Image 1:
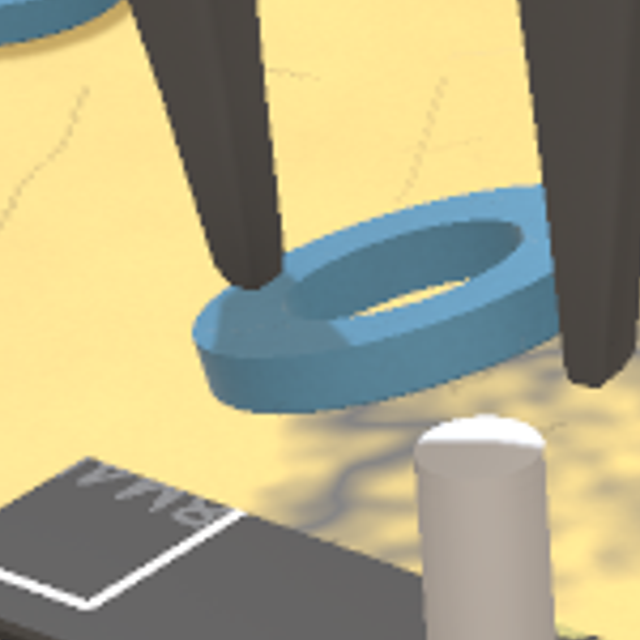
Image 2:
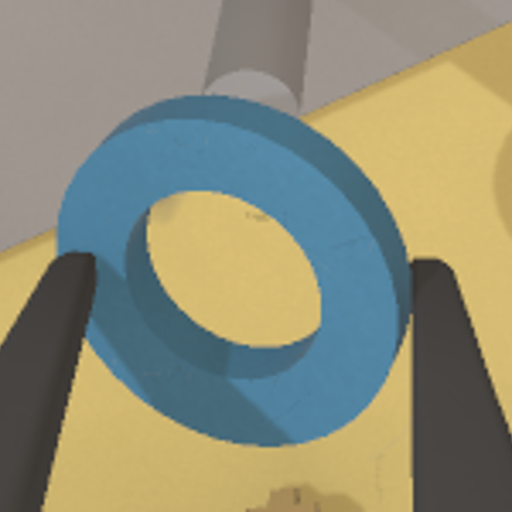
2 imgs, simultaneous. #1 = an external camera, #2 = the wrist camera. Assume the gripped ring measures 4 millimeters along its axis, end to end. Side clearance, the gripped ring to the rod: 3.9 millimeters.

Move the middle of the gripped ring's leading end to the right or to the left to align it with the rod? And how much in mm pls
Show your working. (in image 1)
Leading end at [421, 326], rod at [478, 447]
Gap along the axis ≈ 12.0 mm
Pushed straight on, it lands at [432, 484]
Its miss has a component of 48.7 px to the left
Scale that way ≈ 14.96 px/mm
Offset = 48.7 / 14.96 = 3.3 mm
=> 3.3 mm right

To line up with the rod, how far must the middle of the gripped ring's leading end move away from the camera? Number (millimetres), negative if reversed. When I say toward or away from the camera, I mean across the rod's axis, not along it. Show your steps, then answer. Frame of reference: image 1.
Image 1: leading end at [421, 326], rod at [478, 447]
Image 2: leading end at [241, 256], rod at [249, 115]
Let g be the gap along the axis, d the offset away from image 1's camera, and s the offset to the right in image 1
s ≈ -3.3 mm
In image 1 it looks 8.3 mm out along the axis: 0.88 g + 0.48 d = 8.3
In image 2 it looks 10.9 mm out along the axis: 0.52 g - 0.58 d - 0.63 s = 10.9
Solving: g = 11.9 mm, d = -4.5 mm
=> 4.5

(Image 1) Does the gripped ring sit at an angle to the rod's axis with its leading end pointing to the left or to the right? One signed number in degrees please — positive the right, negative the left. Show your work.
Leading end at [421, 326]
10 mm back along its center line: [377, 188]
If it were straight, that would be at [411, 192]
The difference has a component of 34.1 px to the left
At about 15.33 px/mm, that's 34.1 / 15.33 = 2.2 mm
Its tail end leans asin(2.2 / 10) = 13° that way, so its leading end points to the right
=> 13

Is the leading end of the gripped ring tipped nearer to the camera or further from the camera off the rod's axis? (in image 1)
nearer

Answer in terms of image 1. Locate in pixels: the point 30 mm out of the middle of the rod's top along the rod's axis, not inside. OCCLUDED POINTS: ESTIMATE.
[451, 48]

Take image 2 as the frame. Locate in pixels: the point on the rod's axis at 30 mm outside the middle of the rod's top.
[211, 344]

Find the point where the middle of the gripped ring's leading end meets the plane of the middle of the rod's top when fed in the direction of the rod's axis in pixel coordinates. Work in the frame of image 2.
[253, 173]

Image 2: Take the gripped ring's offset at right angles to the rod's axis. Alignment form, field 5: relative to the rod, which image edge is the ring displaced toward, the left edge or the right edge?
Right edge

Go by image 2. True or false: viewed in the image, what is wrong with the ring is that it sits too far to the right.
True
